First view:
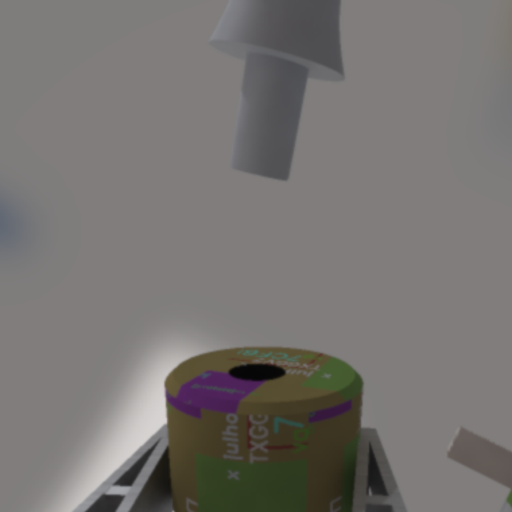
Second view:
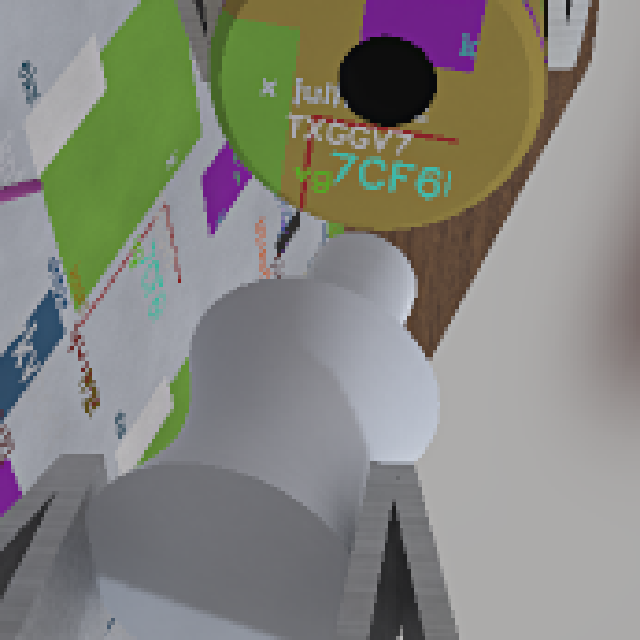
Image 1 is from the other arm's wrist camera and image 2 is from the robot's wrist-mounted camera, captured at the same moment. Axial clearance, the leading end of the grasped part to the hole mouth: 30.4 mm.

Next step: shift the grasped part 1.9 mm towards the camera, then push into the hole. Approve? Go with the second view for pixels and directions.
No. Tilt the grasped part's rear end 10.7 degrees right, pivoting on its leading end. Then make that move, and slide it straight in.

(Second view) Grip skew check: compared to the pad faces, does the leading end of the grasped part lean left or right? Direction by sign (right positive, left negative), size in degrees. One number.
8.6
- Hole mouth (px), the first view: [257, 371]
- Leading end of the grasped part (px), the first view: [259, 174]
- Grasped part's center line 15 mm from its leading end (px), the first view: [278, 61]
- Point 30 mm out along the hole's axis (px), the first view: [256, 177]
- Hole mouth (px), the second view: [387, 82]
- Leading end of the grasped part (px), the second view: [364, 277]
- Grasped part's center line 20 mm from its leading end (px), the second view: [292, 429]
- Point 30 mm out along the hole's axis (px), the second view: [364, 254]
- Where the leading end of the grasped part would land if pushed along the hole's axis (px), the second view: [387, 99]
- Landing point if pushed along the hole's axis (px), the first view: [260, 368]

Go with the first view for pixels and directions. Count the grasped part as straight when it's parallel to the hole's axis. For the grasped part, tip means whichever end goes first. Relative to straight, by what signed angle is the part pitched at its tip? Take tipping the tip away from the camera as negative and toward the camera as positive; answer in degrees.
-2.9°

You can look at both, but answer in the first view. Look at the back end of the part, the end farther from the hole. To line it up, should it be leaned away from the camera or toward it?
Away

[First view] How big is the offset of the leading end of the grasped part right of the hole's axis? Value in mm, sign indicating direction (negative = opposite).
0.5
